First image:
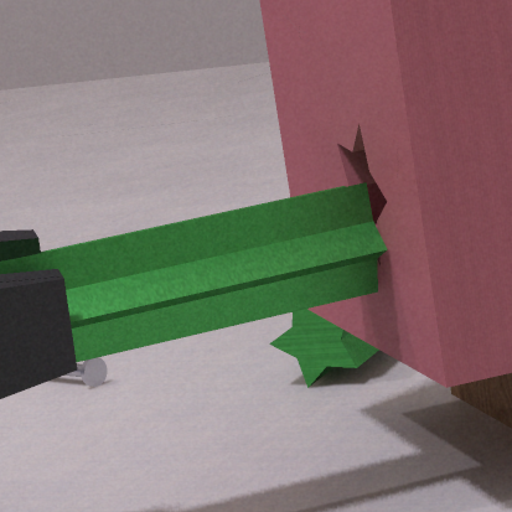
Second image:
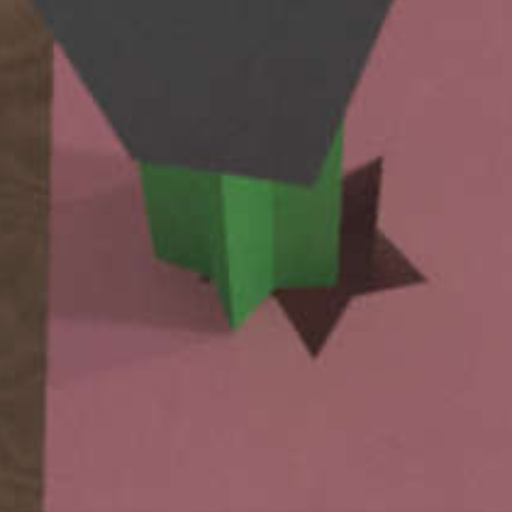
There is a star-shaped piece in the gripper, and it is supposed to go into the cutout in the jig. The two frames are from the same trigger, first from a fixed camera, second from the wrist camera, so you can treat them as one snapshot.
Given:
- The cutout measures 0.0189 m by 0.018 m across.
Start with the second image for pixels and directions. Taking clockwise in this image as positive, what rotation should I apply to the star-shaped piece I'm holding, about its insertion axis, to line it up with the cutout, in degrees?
-9°
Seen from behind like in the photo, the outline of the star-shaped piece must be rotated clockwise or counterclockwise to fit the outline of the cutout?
counterclockwise
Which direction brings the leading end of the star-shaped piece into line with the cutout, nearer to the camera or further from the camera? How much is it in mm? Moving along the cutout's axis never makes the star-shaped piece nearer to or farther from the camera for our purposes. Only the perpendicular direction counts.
0.1 mm nearer
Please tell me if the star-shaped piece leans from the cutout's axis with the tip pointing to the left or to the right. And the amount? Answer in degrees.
1° right
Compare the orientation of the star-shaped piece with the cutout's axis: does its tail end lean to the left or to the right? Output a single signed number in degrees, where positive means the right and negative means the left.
-1
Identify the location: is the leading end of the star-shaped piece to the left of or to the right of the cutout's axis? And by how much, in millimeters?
5.2 mm left
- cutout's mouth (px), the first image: x=362, y=192
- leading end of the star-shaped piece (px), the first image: x=365, y=232
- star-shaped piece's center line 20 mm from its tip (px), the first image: x=219, y=265
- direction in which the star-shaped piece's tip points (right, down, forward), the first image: [0.94, -0.21, 0.28]
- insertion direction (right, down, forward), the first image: [0.95, -0.20, 0.26]
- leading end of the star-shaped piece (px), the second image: x=249, y=243
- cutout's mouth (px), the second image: x=313, y=246
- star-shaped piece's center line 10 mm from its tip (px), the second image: x=247, y=198
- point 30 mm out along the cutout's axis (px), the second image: x=322, y=88
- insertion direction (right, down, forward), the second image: [0.01, 0.22, 0.98]
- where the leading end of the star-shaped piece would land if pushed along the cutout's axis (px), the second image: x=249, y=244
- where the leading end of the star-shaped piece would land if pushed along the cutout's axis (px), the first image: x=367, y=231
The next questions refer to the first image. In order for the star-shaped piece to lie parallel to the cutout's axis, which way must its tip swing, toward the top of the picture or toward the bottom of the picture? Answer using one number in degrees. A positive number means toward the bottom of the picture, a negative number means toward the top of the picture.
1
